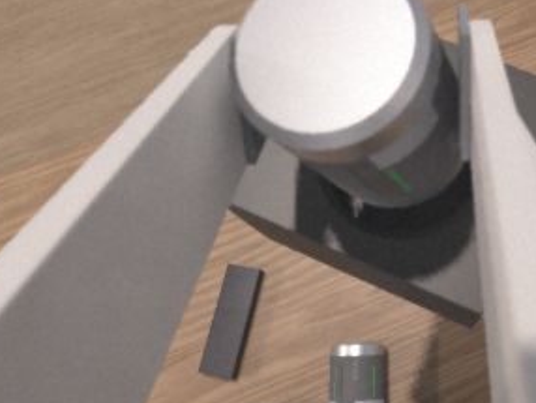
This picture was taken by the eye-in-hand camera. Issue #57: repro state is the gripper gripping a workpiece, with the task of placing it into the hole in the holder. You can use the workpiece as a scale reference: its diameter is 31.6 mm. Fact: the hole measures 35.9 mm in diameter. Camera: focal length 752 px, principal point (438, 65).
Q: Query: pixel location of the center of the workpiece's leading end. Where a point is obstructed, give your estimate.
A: (399, 133)

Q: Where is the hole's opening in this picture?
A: (403, 148)

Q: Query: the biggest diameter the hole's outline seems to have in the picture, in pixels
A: 162

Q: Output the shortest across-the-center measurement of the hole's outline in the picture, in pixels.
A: 155

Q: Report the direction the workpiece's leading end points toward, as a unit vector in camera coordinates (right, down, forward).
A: [0.19, 0.36, 0.91]

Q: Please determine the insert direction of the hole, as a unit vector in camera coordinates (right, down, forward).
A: [0.01, 0.37, 0.93]

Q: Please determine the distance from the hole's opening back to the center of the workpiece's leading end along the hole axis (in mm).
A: 12.4

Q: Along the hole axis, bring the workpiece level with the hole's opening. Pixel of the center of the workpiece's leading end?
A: (402, 149)

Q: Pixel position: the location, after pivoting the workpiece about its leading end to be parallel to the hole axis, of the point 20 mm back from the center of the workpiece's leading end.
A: (392, 101)

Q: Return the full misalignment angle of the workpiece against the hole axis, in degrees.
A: 10
